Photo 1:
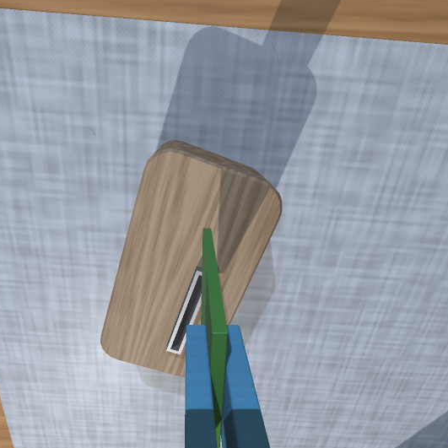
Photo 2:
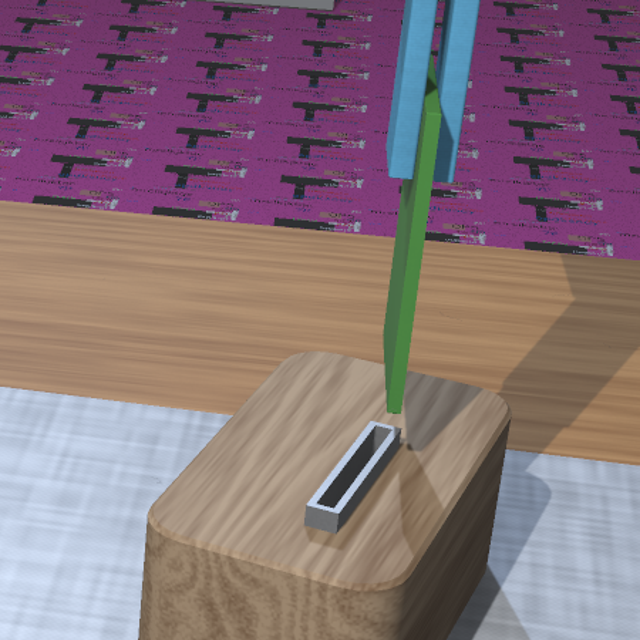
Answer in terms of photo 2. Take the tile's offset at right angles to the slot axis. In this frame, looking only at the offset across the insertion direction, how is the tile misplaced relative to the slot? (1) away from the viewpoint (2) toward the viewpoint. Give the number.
1
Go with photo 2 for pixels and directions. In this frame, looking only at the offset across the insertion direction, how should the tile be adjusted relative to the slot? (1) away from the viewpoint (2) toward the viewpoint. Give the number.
2
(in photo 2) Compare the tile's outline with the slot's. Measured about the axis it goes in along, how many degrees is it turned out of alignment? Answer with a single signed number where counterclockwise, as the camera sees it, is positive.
+19 degrees
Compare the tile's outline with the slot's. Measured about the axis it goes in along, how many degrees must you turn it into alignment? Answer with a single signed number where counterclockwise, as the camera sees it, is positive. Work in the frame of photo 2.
-19 degrees
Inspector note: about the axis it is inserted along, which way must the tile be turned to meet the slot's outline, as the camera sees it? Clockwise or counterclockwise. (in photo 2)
clockwise
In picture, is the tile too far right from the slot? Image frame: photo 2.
Yes
